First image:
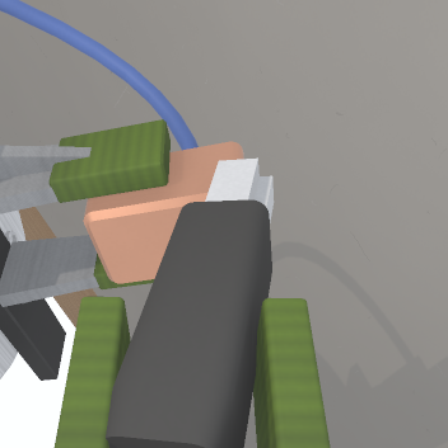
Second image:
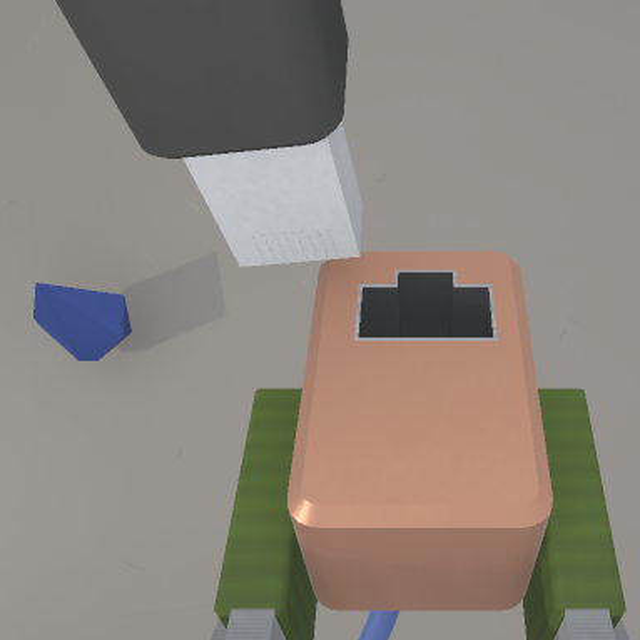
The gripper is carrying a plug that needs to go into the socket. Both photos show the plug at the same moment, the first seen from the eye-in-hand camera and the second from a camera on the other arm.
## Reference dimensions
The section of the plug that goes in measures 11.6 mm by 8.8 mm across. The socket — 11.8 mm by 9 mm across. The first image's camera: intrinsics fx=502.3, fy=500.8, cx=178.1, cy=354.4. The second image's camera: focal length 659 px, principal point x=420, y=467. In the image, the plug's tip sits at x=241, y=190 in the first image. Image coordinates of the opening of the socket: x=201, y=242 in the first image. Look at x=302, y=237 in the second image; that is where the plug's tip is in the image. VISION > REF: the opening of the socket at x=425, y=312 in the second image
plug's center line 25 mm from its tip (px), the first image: x=216, y=284
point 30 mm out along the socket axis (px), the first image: x=204, y=367
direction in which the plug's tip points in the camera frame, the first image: [0.22, -0.75, 0.62]
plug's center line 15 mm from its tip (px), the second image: x=248, y=93
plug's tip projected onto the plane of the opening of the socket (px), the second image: x=304, y=250
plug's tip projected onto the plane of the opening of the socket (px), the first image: x=241, y=184

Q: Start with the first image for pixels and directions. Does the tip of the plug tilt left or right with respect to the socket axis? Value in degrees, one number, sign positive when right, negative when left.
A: +11.6

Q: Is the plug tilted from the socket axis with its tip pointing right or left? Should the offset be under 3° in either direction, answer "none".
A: right

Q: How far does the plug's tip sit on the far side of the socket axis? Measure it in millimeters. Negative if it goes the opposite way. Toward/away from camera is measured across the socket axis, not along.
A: -12.6

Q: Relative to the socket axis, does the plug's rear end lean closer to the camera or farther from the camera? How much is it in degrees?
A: 5.6° closer

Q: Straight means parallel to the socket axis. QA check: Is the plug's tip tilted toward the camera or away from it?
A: The tip is tilted 5.6° away from the camera.

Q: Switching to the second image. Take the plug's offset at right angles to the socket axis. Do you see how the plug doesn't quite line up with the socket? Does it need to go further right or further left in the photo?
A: It needs to go further right.

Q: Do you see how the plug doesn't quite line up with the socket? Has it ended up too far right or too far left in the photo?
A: It's ended up too far left.
